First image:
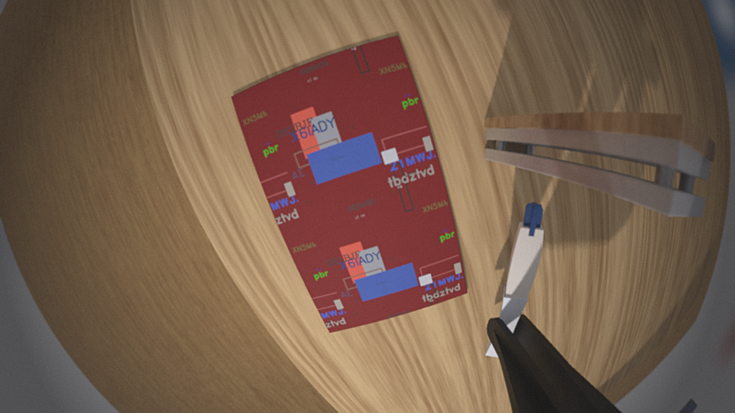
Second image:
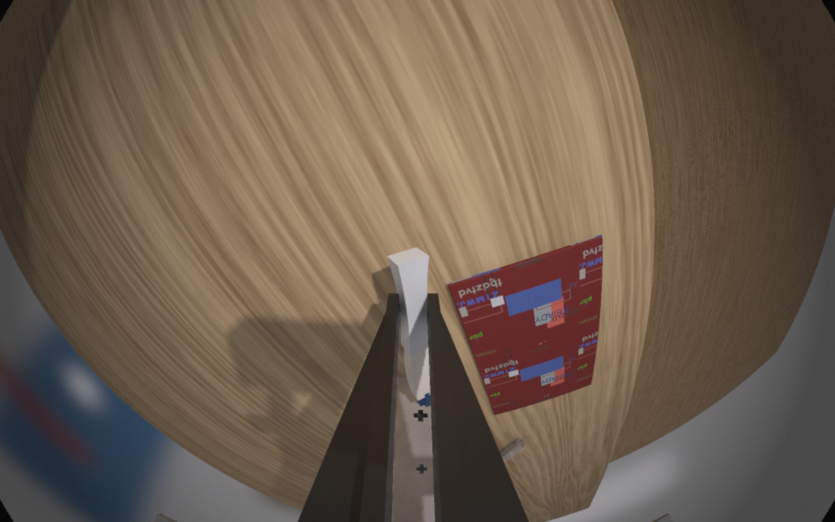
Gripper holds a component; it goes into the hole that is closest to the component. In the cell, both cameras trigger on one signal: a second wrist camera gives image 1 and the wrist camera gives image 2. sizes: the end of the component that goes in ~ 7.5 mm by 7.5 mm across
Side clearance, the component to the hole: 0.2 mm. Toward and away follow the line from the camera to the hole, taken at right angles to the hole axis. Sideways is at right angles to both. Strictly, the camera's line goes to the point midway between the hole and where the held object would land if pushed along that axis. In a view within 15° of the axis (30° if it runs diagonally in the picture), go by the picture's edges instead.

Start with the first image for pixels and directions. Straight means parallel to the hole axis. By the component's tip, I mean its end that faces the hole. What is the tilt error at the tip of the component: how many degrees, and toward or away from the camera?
7° toward the camera

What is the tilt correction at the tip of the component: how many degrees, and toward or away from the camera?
7° away from the camera

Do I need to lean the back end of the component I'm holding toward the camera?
Yes.

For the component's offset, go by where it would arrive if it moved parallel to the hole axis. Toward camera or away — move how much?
1 mm away from the camera.

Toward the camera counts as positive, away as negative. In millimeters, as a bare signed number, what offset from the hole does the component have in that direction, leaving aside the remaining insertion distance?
1

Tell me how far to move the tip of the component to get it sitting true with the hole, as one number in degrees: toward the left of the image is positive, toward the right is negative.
-2°

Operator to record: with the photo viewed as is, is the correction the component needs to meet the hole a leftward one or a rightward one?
Rightward

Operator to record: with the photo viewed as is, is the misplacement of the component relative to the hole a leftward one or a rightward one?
Leftward
